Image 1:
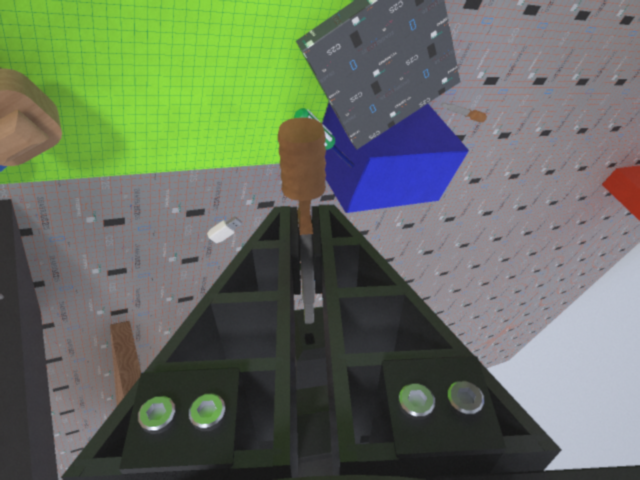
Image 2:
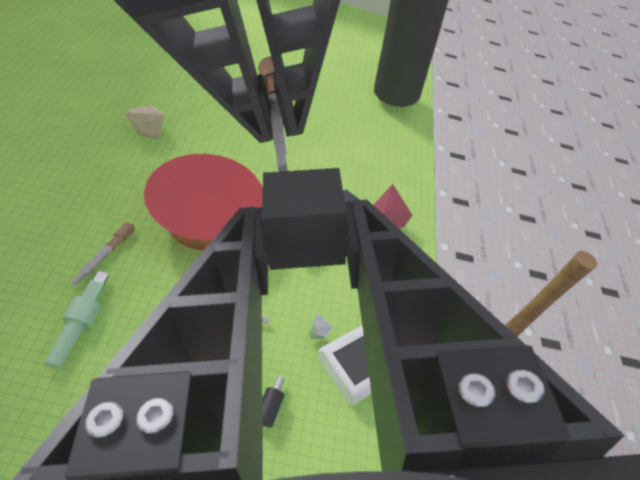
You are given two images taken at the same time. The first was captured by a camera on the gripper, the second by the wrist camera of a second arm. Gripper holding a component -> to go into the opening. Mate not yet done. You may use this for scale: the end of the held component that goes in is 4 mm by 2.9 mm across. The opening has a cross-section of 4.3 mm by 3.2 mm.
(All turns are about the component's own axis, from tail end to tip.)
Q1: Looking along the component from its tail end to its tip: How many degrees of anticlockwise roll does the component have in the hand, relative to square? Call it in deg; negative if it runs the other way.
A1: 2.7
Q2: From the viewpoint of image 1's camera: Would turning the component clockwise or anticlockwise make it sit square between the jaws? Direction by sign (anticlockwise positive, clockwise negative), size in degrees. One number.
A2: -2.7
